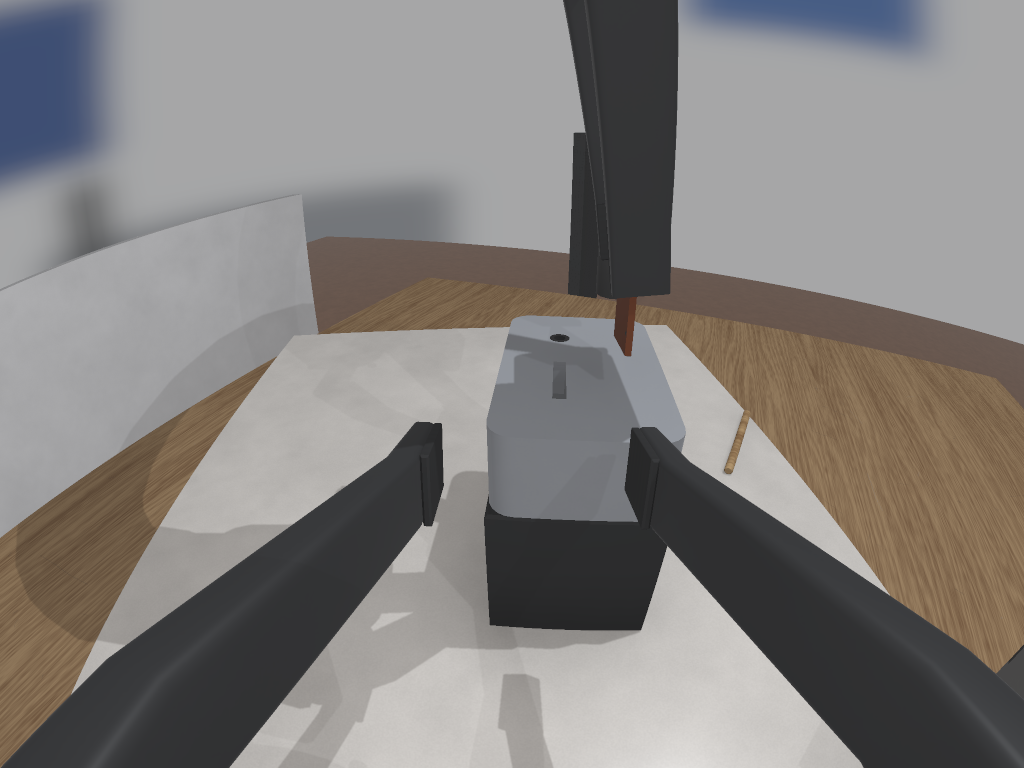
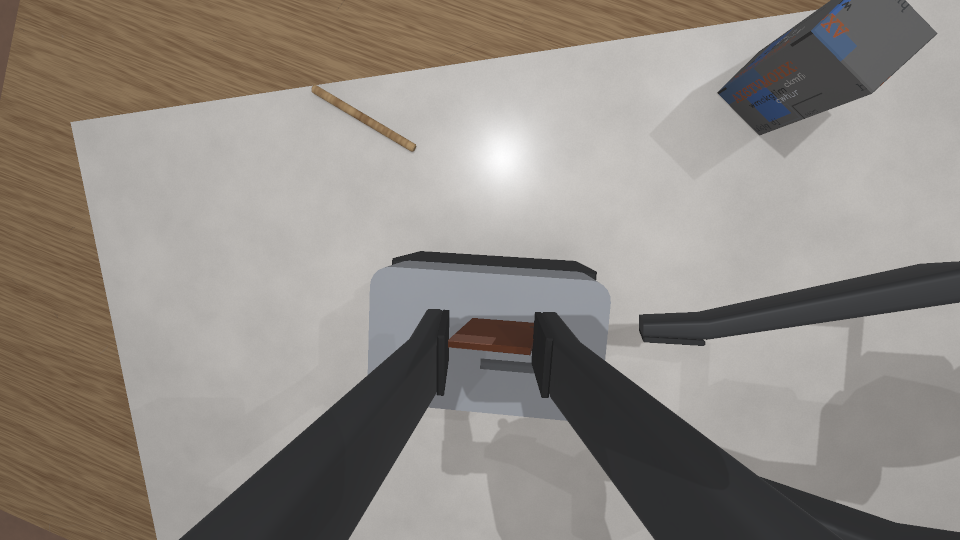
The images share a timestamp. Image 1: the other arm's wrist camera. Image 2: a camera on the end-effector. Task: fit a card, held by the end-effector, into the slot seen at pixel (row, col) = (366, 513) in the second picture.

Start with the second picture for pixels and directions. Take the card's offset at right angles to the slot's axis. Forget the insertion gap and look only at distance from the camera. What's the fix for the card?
Move it away from the camera.

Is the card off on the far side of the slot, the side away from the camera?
No

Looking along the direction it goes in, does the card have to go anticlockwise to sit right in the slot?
No

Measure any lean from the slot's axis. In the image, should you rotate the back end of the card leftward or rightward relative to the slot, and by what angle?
Rightward, 8°

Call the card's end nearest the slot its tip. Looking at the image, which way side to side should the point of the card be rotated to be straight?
Left

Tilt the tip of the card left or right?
Left

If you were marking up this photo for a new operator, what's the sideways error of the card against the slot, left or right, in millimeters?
Left, 3.6 mm
